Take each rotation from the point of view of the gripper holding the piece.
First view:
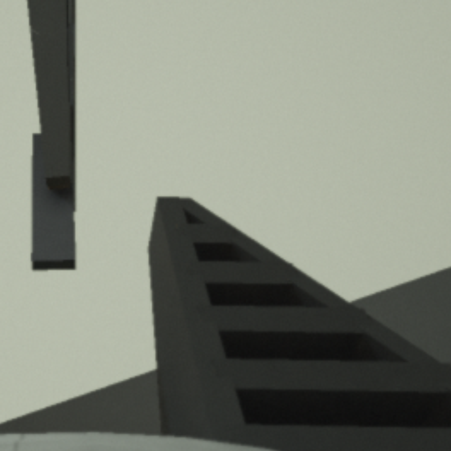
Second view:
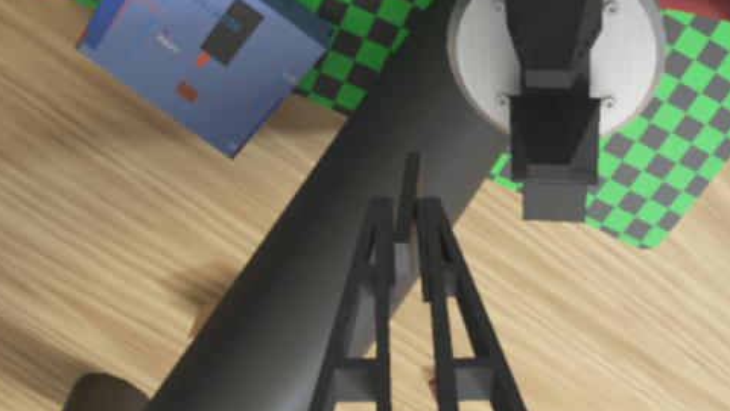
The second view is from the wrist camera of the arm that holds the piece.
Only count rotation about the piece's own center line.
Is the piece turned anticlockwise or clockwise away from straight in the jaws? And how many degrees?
5° anticlockwise
